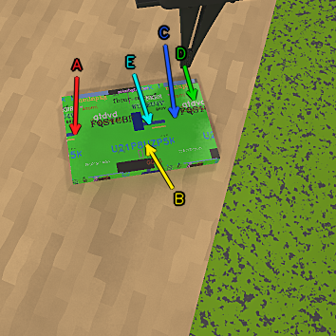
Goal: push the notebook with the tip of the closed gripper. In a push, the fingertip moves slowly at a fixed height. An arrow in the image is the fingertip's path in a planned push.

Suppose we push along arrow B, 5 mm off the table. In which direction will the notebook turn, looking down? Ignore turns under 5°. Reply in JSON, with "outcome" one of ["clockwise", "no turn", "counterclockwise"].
{"outcome": "no turn"}
